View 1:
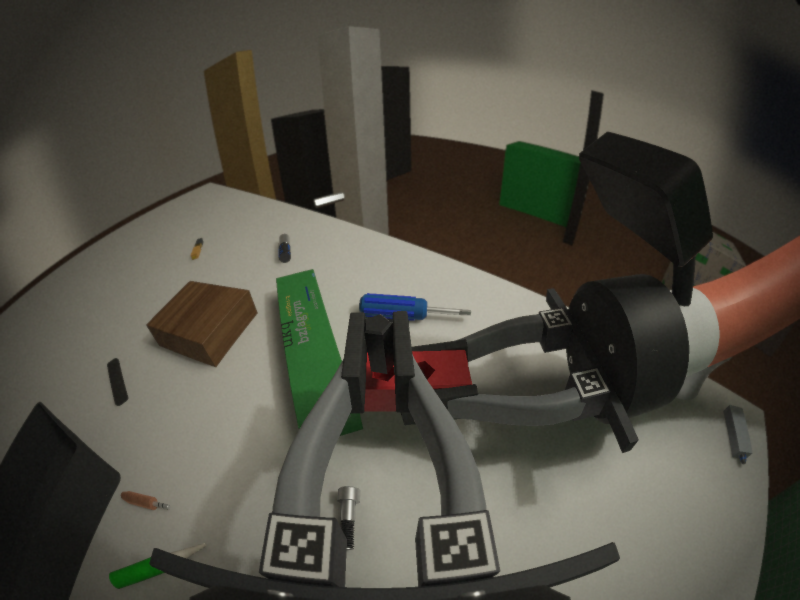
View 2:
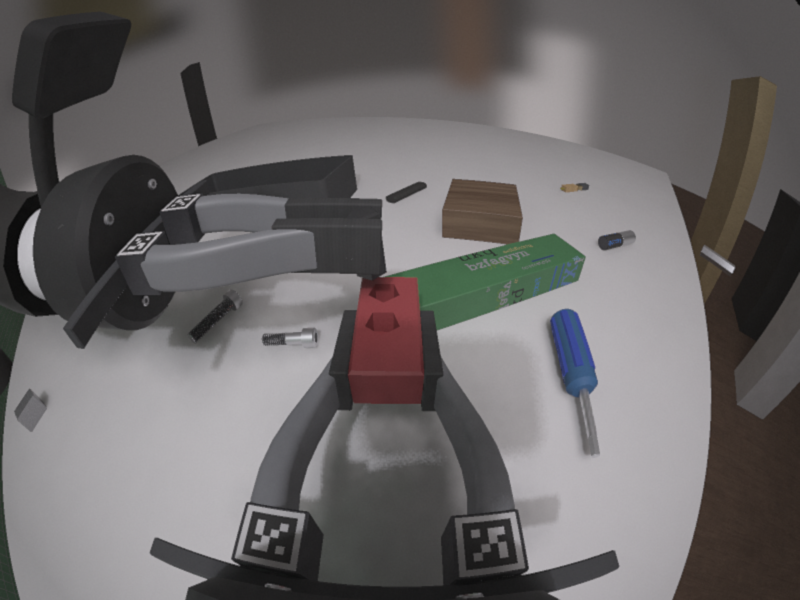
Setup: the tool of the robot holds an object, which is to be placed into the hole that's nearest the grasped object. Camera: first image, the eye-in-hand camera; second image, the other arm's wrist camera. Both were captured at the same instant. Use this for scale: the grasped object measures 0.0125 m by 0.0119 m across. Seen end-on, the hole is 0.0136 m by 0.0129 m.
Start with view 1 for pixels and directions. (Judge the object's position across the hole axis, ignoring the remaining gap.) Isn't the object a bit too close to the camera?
Yes
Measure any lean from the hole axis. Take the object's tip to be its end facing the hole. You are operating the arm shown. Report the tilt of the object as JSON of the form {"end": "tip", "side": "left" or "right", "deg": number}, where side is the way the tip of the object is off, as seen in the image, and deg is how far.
{"end": "tip", "side": "right", "deg": 2}
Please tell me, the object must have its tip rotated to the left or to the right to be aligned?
To the left.
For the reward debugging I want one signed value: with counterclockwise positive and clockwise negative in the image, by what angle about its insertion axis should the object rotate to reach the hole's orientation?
-5°
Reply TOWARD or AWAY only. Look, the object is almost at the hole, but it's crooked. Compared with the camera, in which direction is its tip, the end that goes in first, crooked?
AWAY
